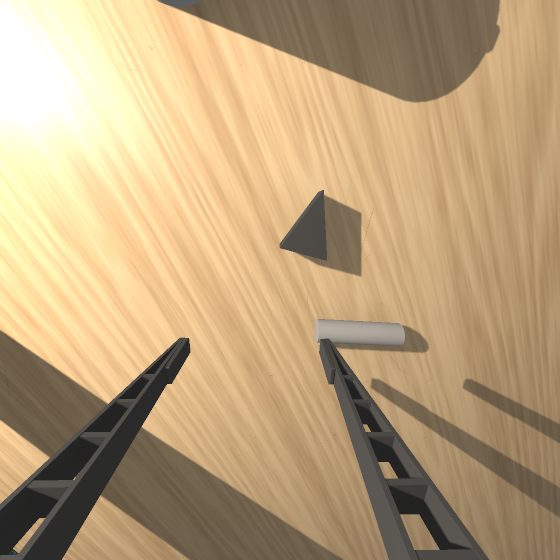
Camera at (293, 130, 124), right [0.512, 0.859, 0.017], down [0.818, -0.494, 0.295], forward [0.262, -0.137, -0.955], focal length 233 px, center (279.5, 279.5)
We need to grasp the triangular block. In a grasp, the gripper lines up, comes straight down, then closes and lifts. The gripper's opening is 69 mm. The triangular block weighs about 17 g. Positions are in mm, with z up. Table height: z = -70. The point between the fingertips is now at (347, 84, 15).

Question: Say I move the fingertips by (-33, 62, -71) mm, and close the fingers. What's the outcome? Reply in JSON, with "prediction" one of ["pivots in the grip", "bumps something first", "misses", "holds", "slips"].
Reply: {"prediction": "holds"}

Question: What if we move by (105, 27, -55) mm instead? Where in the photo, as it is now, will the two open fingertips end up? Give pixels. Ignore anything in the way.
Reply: (313, 385) and (392, 385)

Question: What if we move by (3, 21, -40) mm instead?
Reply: (237, 300) and (337, 301)

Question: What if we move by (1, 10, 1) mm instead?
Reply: (206, 338) and (336, 339)

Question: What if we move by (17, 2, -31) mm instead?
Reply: (224, 336) and (326, 337)

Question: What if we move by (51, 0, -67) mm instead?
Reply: (253, 344) and (333, 345)

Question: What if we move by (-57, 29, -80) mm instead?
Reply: (211, 214) and (300, 216)

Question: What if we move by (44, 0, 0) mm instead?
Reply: (236, 401) and (354, 401)
